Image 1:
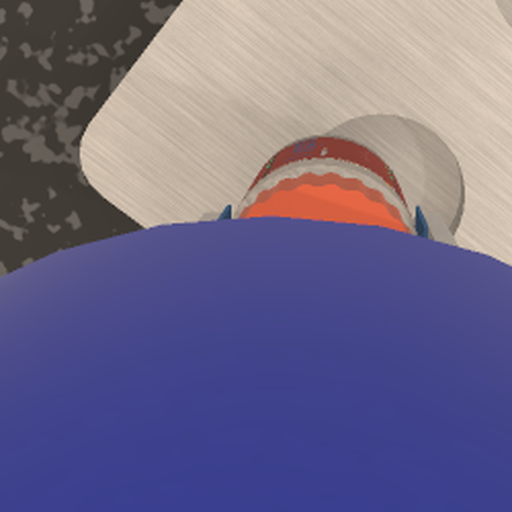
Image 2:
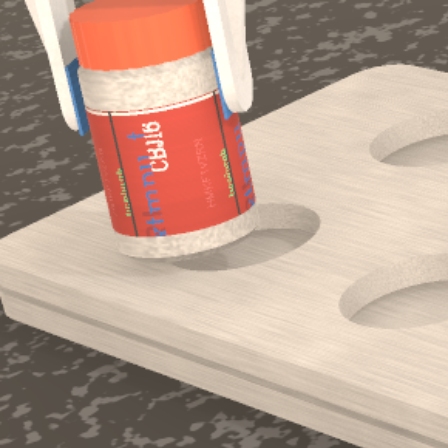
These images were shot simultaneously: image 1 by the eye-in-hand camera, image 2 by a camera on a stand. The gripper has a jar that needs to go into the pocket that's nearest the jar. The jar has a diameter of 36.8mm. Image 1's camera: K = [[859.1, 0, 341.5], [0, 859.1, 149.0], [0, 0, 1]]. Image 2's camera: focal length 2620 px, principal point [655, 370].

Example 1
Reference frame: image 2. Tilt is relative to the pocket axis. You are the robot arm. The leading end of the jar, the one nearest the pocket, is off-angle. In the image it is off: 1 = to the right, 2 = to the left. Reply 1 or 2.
2

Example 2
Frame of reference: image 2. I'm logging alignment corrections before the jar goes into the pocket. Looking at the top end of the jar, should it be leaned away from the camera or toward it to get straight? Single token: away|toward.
toward

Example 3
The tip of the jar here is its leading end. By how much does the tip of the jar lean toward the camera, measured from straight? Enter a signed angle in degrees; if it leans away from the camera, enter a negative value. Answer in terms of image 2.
5°

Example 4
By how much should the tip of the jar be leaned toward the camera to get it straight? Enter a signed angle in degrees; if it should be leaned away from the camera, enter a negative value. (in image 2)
-5°

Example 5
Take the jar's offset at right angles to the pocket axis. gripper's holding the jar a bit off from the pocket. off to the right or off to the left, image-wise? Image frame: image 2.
to the left

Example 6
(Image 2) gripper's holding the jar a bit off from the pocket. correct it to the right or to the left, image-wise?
to the right
